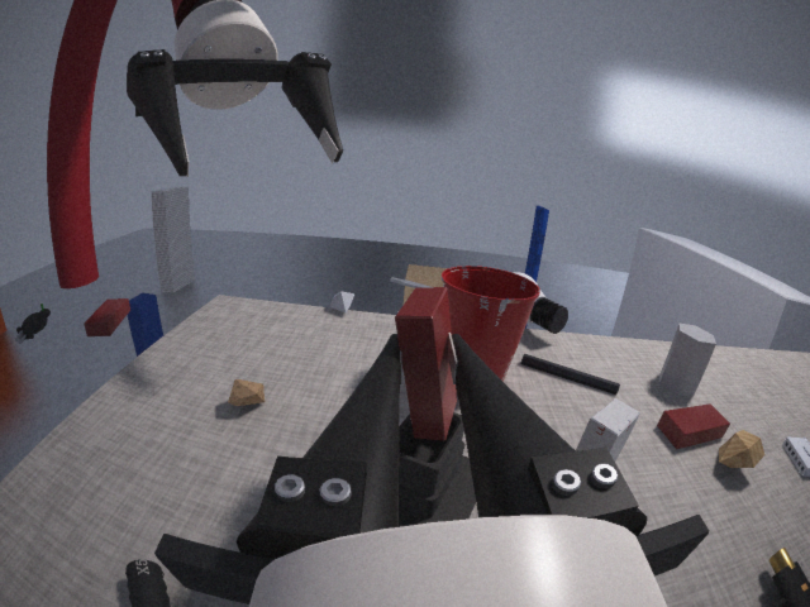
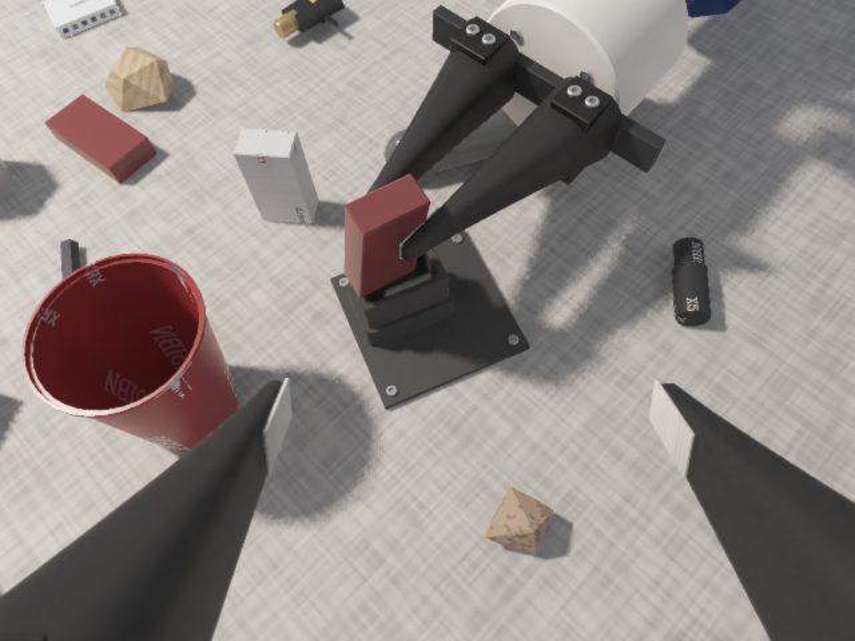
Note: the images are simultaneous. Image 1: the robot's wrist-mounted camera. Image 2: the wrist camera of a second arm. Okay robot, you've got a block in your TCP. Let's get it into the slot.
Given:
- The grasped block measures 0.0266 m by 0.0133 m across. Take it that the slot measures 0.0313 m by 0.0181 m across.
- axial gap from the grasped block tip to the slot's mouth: 2.7 mm
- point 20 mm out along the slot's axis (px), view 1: (433, 395)

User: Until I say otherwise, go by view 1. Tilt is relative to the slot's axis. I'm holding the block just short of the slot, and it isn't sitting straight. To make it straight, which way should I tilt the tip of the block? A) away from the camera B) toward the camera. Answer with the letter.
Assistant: B

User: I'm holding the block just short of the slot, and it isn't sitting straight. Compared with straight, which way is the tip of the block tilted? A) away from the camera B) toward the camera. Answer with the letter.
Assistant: A

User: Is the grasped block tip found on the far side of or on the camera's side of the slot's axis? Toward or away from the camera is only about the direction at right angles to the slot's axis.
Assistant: far side

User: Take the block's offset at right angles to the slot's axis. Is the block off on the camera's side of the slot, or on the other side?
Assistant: the other side
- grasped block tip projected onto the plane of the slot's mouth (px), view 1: (435, 423)

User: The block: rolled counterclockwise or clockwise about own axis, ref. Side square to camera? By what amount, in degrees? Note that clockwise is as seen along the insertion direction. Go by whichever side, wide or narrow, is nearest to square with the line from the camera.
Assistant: clockwise, 17°
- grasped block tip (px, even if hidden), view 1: (436, 419)

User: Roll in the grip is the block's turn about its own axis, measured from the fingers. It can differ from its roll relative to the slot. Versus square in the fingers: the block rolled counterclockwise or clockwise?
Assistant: clockwise

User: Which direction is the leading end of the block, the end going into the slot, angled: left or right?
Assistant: right

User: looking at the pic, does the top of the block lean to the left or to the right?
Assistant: left
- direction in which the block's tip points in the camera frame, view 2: [-0.12, 0.34, 0.93]
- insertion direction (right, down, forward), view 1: [-0.08, 0.92, 0.37]
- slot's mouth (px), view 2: (396, 271)
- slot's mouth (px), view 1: (427, 432)

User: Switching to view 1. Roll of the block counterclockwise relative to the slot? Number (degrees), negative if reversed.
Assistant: 9

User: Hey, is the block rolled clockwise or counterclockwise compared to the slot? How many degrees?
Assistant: counterclockwise, 9°
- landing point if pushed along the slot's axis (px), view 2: (380, 275)
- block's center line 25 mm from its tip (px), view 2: (382, 244)
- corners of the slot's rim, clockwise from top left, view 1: (422, 406), (459, 418), (433, 462), (391, 446)
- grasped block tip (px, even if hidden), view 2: (379, 271)
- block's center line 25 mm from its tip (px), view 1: (431, 372)
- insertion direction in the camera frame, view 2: [0.05, 0.47, 0.88]
